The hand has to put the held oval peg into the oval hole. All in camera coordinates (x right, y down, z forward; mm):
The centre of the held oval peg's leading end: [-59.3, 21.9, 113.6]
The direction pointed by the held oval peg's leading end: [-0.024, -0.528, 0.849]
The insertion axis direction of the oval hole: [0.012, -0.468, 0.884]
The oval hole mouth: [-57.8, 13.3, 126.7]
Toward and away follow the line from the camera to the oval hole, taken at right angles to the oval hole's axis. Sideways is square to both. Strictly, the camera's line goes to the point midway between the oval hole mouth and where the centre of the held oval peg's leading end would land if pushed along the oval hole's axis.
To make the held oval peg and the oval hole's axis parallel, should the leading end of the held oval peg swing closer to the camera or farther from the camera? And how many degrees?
Farther, 2 deg
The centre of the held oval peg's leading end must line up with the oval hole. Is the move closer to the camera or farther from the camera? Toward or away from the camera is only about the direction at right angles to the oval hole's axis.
Closer
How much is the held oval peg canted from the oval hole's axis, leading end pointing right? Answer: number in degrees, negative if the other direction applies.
-4
